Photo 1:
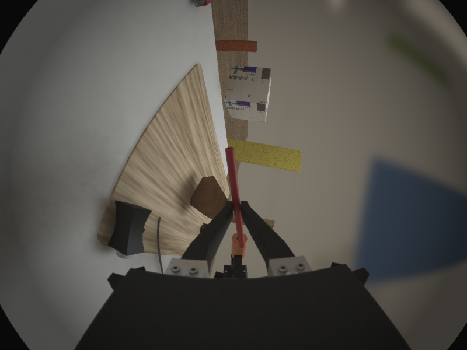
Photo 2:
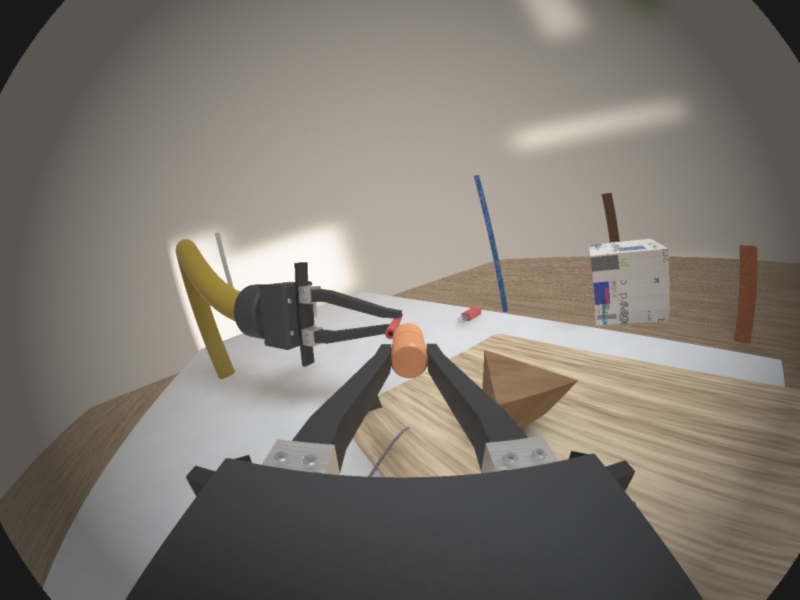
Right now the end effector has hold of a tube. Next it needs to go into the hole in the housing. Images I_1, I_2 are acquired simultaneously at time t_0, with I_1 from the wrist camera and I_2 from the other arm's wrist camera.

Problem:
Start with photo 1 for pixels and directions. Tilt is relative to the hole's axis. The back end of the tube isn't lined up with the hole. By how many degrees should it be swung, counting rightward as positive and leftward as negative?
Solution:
+8°
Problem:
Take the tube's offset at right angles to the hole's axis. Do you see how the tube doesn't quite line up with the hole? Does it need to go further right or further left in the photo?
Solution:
It needs to go further left.
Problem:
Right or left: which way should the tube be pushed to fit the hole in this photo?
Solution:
It should be pushed to the left.
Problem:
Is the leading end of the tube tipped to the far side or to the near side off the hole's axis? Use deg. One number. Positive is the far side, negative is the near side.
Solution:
-1
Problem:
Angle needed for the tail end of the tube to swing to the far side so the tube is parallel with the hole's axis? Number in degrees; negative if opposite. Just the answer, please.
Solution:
-1
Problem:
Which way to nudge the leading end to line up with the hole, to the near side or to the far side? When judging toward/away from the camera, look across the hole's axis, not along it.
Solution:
far side
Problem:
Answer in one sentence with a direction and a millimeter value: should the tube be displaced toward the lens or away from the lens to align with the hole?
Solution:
It should be displaced 11.6 mm away from the lens.
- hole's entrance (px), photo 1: [239, 238]
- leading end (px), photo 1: [241, 245]
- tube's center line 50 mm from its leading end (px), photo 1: [238, 218]
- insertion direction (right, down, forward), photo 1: [-0.05, 0.82, 0.57]
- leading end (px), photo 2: [390, 333]
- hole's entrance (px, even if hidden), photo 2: [408, 337]
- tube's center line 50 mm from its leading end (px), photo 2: [395, 324]
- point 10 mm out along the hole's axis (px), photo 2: [408, 333]
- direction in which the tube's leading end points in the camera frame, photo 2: [-0.02, 0.07, -1.00]
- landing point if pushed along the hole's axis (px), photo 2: [390, 334]
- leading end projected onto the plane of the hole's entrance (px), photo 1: [241, 246]
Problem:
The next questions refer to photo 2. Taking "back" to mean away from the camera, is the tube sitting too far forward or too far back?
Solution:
too far forward
